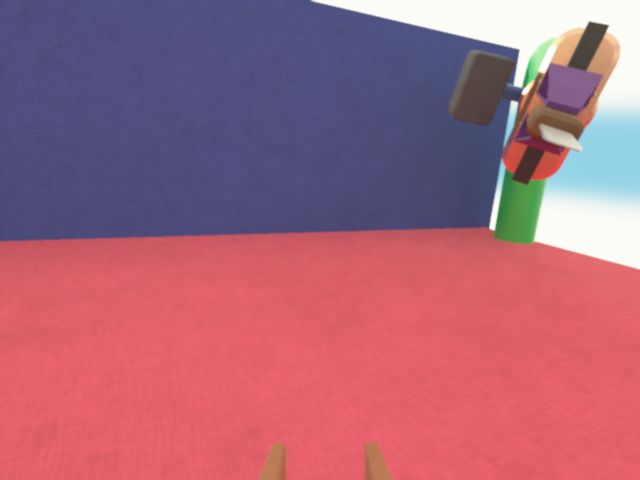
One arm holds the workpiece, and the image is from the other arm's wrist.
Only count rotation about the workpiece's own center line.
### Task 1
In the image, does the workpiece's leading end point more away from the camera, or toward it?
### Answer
toward
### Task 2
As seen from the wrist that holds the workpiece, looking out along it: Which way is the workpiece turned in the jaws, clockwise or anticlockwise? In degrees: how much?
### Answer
anticlockwise, 2 degrees
